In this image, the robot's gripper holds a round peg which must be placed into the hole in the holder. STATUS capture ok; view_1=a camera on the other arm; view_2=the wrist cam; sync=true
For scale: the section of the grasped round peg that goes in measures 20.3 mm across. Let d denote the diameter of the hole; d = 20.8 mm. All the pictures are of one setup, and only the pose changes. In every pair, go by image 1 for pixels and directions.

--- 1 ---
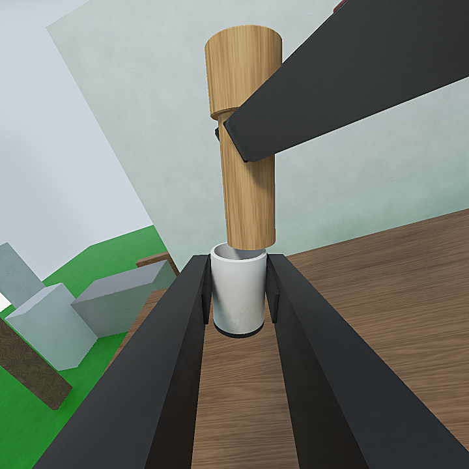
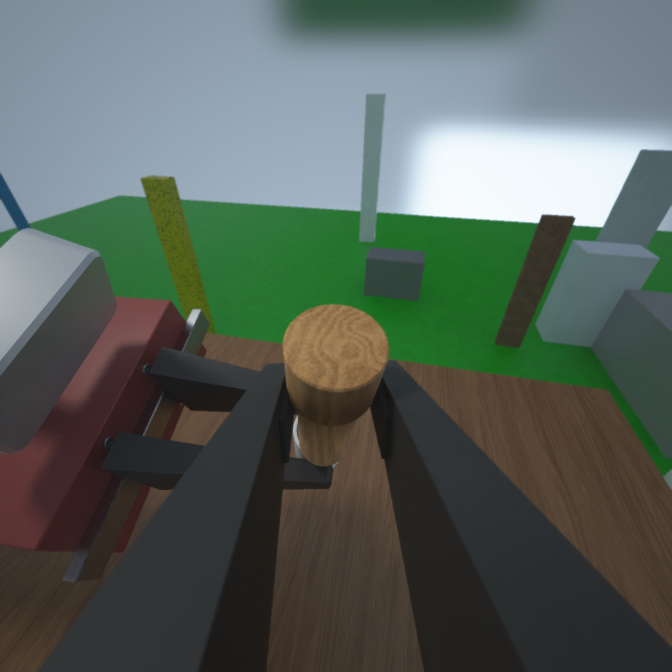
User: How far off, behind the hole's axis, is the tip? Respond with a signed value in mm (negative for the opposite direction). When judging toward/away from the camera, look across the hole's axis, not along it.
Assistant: 2.3

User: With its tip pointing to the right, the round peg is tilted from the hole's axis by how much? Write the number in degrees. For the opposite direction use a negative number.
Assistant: 3

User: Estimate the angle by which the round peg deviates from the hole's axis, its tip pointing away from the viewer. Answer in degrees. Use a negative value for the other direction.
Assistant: 1
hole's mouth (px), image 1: (238, 249)
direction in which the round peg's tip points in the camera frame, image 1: [0.06, 0.95, 0.31]

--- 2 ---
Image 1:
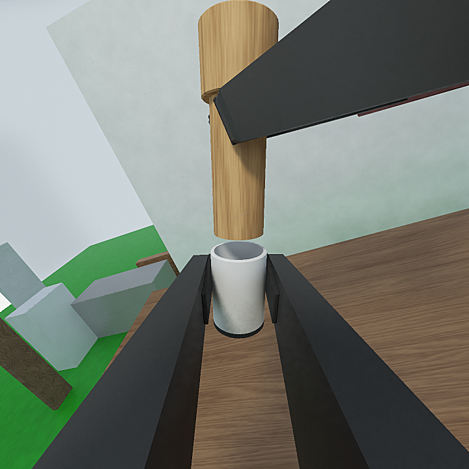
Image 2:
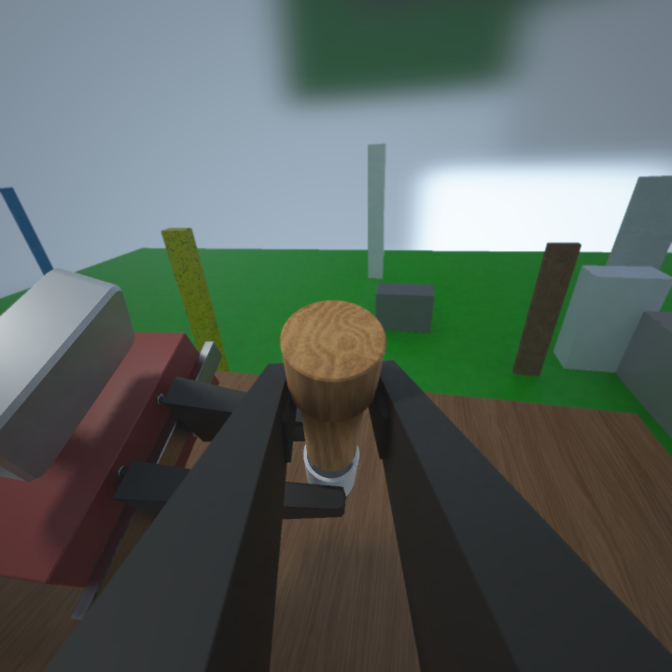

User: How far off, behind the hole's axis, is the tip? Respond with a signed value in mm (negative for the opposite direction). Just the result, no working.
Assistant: 0.0

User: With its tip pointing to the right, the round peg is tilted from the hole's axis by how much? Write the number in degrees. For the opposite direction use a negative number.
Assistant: 0

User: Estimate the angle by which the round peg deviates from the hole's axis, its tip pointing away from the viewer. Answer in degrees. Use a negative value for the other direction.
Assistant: 0
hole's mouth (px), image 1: (238, 249)
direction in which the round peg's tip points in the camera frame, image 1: [0.01, 0.95, 0.30]

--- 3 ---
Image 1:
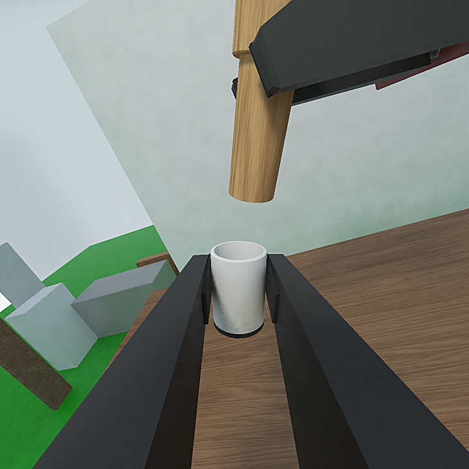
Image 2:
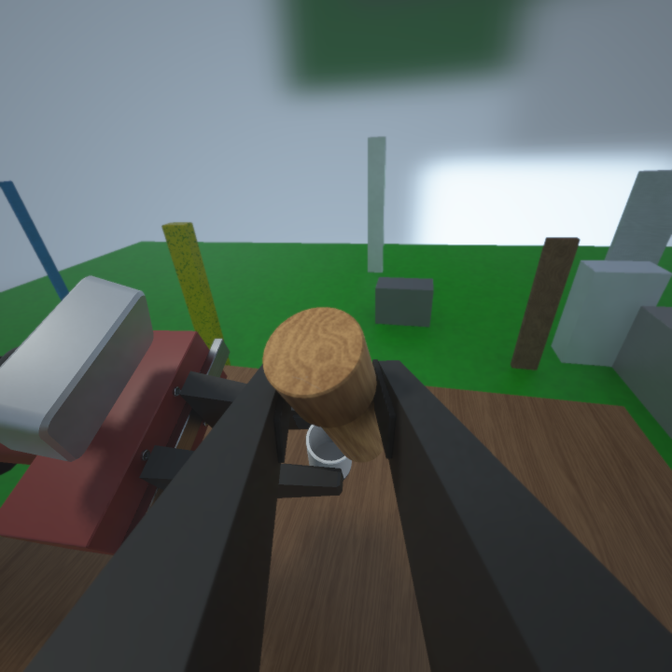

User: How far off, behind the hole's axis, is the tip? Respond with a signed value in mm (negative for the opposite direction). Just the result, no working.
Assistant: 13.8

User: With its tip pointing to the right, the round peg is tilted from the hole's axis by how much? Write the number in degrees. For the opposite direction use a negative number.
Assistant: -6

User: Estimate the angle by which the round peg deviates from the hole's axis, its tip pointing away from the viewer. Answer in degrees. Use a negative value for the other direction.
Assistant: 14
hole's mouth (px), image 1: (238, 249)
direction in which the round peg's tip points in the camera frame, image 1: [-0.09, 0.85, 0.52]

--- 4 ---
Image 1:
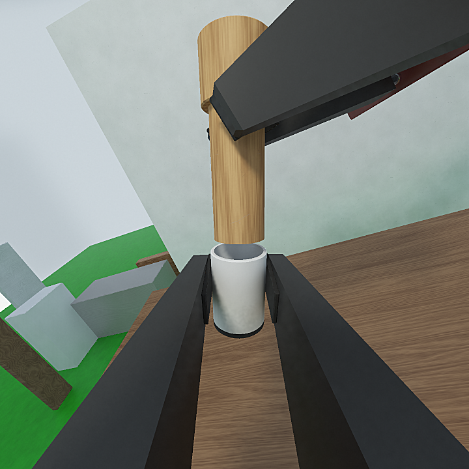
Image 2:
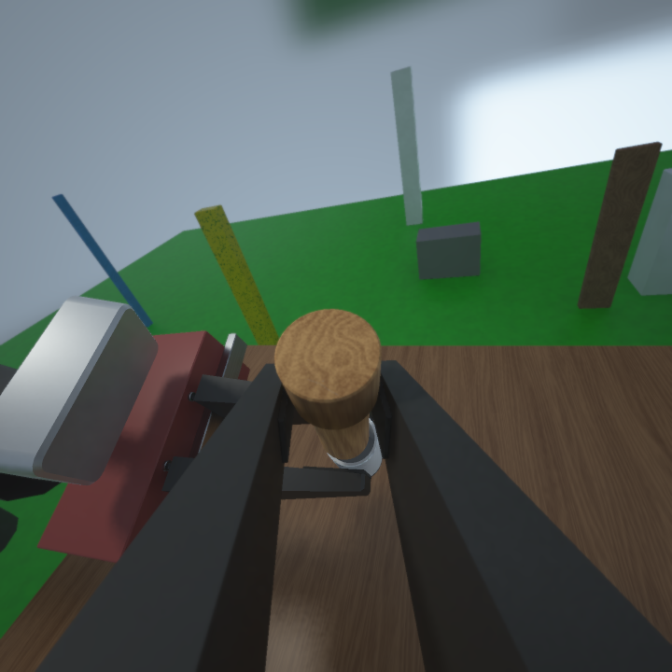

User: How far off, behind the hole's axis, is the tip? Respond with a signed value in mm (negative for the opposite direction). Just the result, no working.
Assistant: -1.7

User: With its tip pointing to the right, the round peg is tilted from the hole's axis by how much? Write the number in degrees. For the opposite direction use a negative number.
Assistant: 1

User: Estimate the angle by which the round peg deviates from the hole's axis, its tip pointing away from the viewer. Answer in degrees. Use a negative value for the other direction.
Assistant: -5
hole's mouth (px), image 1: (238, 249)
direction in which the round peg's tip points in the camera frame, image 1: [0.03, 0.98, 0.21]

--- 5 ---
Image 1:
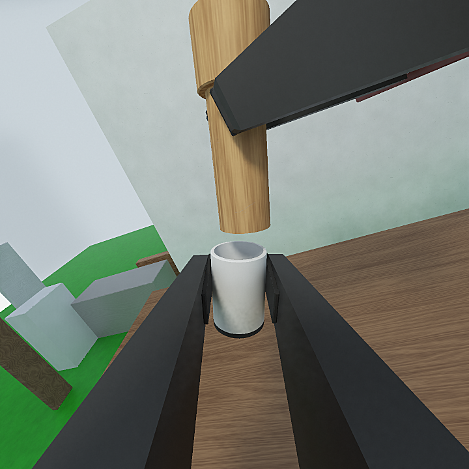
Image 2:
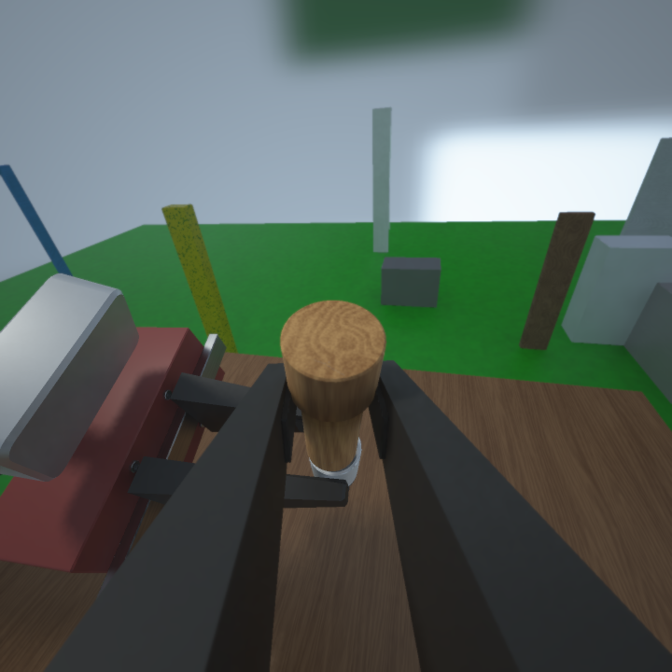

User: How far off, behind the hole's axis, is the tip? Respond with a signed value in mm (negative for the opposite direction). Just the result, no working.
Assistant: -0.6

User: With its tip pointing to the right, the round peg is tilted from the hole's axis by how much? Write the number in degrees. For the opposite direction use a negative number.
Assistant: 5

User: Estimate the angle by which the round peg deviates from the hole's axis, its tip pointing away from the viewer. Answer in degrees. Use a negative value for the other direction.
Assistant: -1
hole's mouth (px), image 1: (238, 249)
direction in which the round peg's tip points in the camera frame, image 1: [0.09, 0.95, 0.29]

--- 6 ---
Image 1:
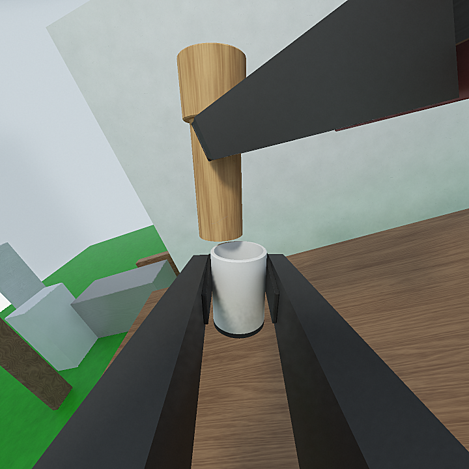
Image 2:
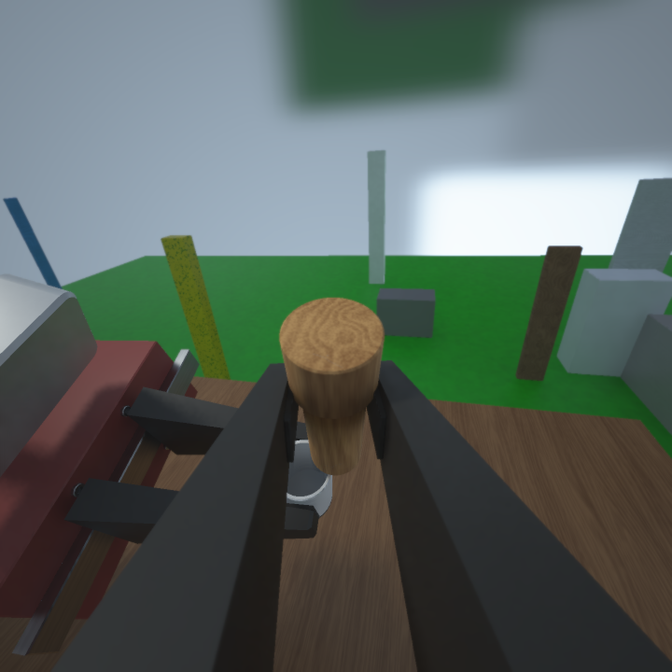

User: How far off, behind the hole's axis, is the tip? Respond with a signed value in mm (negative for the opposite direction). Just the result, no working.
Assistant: 12.5

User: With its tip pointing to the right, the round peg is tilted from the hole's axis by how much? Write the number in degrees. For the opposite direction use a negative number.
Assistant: 1

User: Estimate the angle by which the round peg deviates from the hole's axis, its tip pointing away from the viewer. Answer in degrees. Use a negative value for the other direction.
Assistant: 1
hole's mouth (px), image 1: (238, 249)
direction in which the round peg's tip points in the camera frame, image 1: [0.03, 0.95, 0.32]
